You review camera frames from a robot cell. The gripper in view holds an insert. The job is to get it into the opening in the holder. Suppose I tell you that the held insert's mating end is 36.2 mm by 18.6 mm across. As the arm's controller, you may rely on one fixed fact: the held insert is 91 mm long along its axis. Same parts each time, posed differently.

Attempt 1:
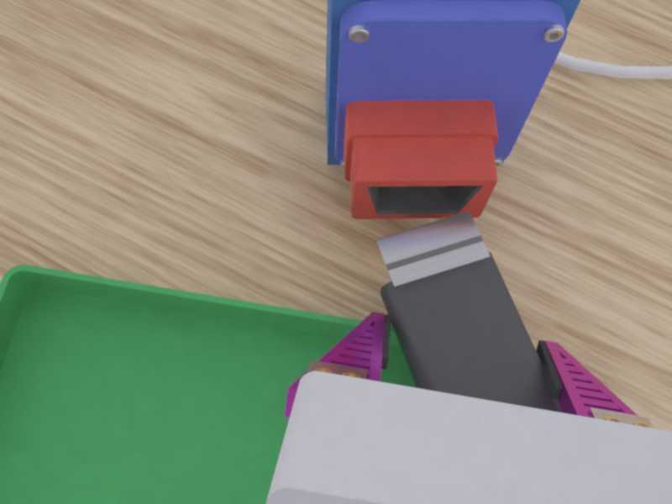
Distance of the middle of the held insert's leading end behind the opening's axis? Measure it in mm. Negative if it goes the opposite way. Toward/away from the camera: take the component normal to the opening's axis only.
9.4
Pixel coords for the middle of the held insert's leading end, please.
(419, 235)
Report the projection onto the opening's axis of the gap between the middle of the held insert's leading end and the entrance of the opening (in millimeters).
9.5 mm

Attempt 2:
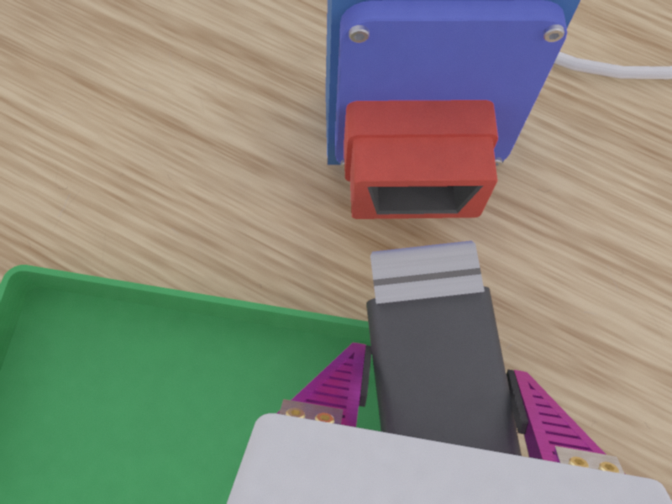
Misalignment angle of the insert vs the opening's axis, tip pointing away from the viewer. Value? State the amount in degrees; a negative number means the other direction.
0
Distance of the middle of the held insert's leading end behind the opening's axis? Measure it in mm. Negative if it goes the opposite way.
2.4
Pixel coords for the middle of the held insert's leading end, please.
(421, 256)
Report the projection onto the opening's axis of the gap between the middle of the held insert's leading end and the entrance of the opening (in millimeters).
20.8 mm

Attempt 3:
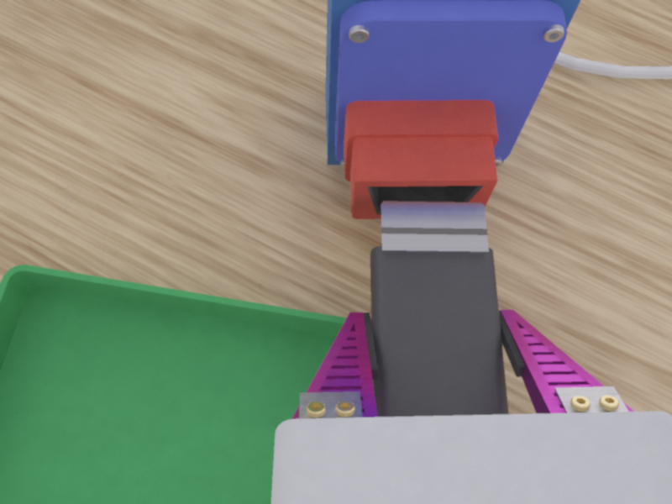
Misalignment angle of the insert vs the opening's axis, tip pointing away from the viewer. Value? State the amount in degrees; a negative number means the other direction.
2
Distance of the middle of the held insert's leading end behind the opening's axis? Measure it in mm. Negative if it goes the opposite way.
0.5
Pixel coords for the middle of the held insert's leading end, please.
(428, 213)
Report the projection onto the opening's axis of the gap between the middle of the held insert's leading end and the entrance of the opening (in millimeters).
5.2 mm

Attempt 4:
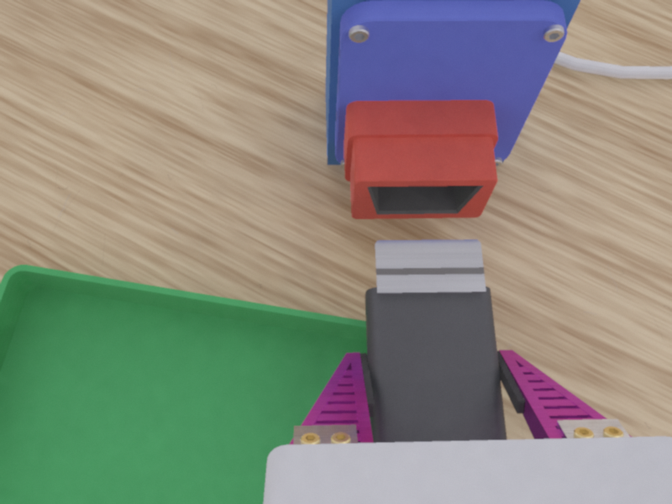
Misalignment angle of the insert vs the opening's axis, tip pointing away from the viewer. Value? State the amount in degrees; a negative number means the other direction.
0
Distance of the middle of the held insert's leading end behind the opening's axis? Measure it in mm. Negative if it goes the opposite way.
-0.1
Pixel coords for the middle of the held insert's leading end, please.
(423, 250)
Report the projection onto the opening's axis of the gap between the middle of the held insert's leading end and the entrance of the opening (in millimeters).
19.5 mm

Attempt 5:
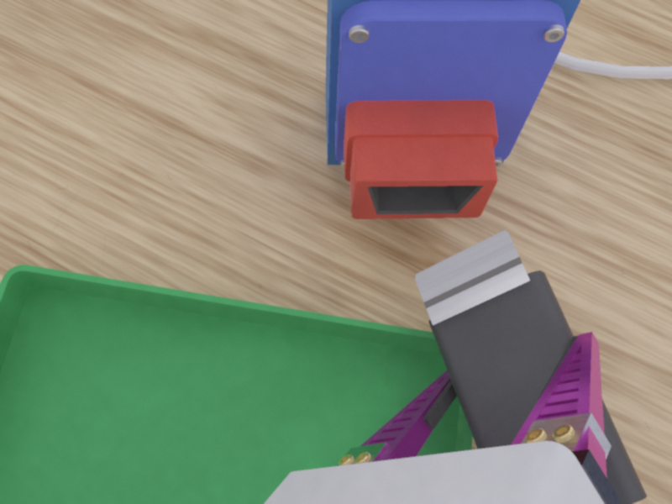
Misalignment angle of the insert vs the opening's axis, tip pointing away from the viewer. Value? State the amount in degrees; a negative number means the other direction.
-4
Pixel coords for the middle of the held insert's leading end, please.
(468, 256)
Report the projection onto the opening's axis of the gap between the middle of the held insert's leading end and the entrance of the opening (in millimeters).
22.7 mm

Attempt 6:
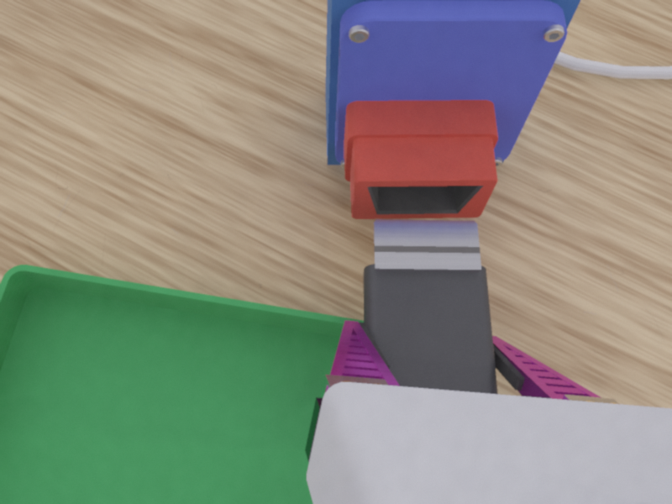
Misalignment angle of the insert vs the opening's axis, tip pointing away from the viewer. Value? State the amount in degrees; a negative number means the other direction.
3
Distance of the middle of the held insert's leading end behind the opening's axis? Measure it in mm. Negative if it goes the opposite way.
3.0
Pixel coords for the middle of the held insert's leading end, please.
(422, 231)
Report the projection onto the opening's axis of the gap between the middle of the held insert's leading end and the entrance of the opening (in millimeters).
10.9 mm

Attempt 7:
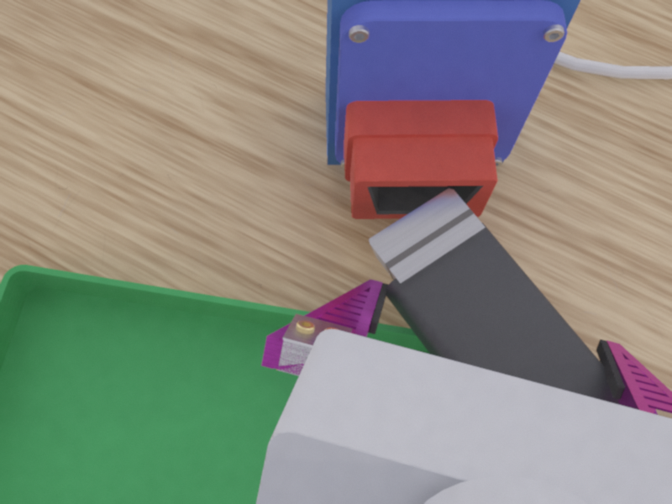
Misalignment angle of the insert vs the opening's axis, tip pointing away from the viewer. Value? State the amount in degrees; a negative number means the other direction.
-5
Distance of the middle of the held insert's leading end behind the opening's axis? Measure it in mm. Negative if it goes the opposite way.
-1.9
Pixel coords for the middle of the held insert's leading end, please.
(406, 224)
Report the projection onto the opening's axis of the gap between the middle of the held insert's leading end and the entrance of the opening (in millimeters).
9.8 mm
